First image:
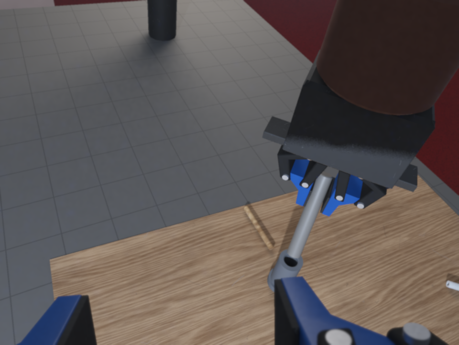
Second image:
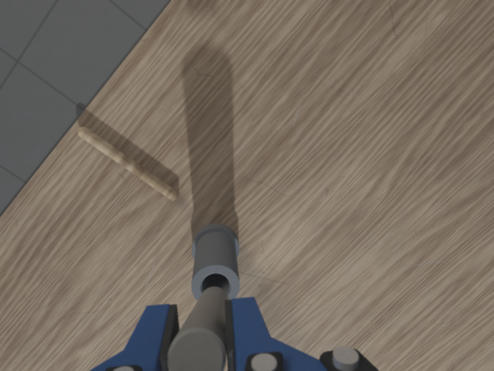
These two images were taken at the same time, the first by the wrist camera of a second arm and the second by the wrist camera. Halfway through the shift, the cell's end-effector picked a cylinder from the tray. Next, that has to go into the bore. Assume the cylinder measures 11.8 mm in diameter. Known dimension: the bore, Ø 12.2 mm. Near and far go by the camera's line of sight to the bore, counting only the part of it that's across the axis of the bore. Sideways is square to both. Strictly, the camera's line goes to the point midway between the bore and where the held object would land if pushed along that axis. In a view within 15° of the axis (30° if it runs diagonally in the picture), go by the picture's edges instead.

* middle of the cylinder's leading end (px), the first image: (293, 254)
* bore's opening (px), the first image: (291, 259)
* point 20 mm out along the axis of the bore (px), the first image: (297, 247)
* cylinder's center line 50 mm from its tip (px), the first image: (313, 203)
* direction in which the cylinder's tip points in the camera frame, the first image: [-0.26, 0.90, 0.36]
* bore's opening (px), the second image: (215, 286)
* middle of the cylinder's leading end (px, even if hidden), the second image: (214, 301)
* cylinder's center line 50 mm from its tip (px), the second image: (205, 329)
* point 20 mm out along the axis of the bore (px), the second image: (215, 315)
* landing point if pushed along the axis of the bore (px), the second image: (214, 287)
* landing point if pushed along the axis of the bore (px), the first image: (290, 260)

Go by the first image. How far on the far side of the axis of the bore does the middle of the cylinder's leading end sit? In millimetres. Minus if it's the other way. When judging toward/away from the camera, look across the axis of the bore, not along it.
-1

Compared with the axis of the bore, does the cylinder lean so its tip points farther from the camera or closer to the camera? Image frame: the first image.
closer

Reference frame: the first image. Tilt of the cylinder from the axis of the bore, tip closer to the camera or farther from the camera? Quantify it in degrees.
closer, 25°
